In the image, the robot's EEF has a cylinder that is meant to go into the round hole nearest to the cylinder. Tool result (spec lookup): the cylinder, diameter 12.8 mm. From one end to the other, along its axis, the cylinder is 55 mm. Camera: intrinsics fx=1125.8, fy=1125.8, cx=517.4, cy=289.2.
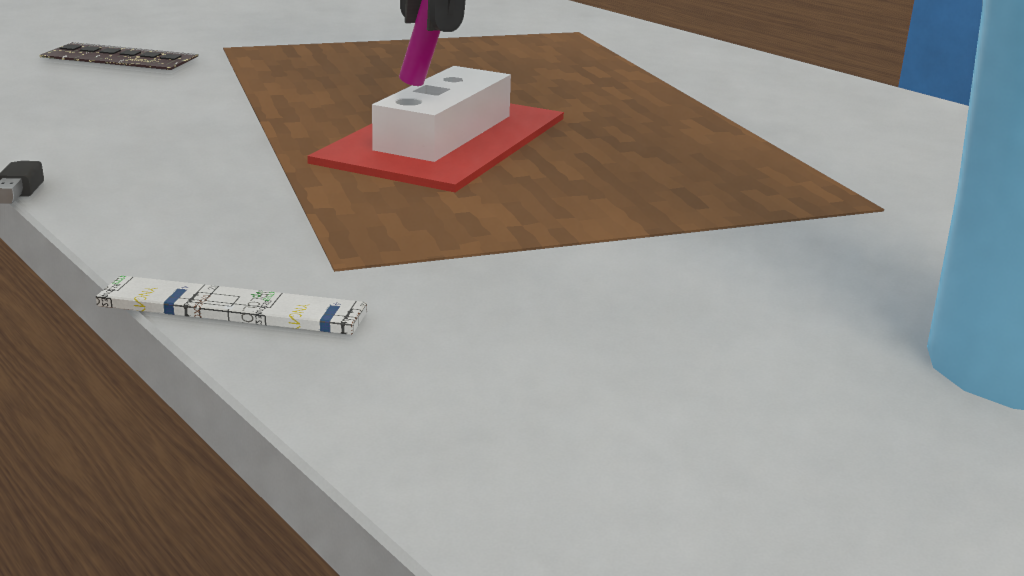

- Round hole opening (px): (408, 101)
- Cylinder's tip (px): (411, 79)
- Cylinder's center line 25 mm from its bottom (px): (425, 34)
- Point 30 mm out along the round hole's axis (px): (408, 41)
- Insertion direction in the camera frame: [-0.04, 0.90, 0.43]
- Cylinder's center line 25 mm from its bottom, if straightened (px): (411, 28)
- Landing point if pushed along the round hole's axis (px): (411, 99)

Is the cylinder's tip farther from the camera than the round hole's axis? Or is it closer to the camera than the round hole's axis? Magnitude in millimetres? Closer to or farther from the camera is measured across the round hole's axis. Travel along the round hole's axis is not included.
Farther, 3.9 mm

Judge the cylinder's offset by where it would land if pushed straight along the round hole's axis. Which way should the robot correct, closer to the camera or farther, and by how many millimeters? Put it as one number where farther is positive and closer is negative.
-3.9 mm

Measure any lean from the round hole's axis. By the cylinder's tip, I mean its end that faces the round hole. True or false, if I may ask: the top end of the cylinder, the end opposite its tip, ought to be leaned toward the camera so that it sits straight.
False

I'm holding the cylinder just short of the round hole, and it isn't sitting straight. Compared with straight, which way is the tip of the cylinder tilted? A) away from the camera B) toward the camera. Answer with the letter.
A

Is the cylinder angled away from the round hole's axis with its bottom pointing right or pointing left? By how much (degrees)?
Left, 16 degrees
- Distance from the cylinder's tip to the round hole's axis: 4.2 mm
